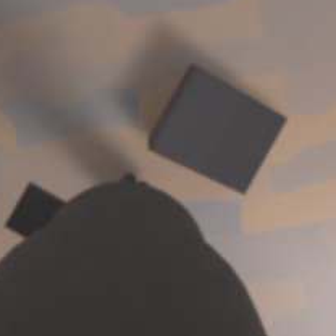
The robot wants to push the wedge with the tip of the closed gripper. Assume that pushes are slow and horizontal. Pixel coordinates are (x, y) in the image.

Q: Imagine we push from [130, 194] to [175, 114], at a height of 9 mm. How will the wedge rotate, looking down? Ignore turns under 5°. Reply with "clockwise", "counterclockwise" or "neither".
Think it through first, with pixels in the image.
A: In the image, it goes mostly up.
The center of mass is at [205, 123].
The push's line passes left of the center of mass.
Pushing up, left of the center of mass, turns it clockwise.
Answer: clockwise
